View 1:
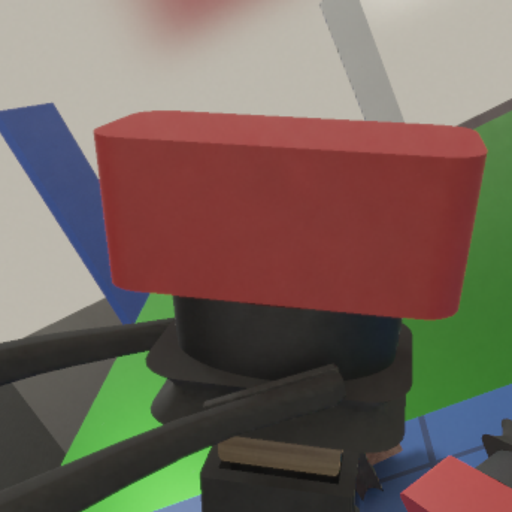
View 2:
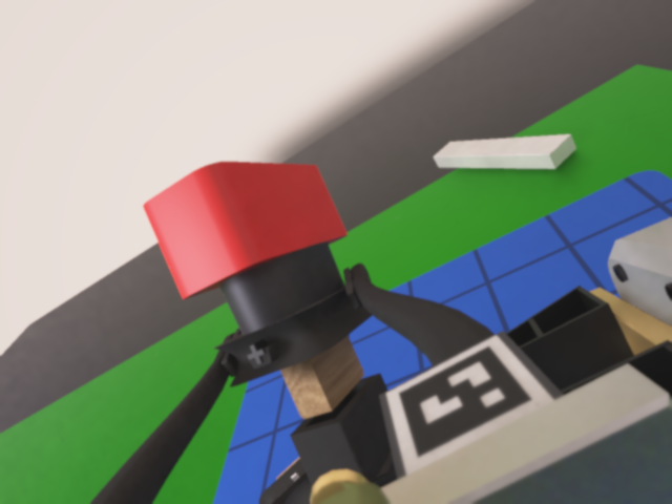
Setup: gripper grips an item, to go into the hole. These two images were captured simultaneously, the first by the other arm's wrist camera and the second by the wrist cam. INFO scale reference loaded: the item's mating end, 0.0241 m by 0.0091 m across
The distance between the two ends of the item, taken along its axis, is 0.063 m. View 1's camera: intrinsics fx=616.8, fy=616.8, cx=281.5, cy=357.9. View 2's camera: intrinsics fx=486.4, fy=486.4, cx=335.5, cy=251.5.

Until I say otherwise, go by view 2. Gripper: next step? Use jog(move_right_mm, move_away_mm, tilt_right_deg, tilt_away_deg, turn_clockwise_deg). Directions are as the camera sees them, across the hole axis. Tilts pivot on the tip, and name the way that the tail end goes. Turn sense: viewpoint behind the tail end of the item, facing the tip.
jog(0.0, 0.0, 0, 0, 0)
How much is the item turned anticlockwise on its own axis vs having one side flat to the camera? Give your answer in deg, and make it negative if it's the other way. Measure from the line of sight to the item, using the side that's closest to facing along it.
-32
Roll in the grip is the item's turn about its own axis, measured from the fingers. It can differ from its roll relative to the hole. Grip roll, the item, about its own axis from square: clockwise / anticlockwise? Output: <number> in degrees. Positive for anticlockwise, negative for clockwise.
-19
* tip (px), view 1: (281, 454)
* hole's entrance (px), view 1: (281, 461)
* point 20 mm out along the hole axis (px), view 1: (283, 378)
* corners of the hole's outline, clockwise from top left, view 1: (229, 439), (343, 454), (338, 484), (218, 468)
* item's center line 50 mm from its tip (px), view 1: (288, 213)
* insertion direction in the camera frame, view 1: [-0.02, 0.86, 0.51]
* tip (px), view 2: (336, 396)
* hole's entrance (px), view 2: (338, 401)
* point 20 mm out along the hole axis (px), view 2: (308, 333)
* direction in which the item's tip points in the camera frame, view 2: [0.41, 0.91, -0.03]
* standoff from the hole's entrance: 1.7 mm
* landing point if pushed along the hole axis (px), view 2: (338, 401)
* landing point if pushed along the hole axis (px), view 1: (281, 461)
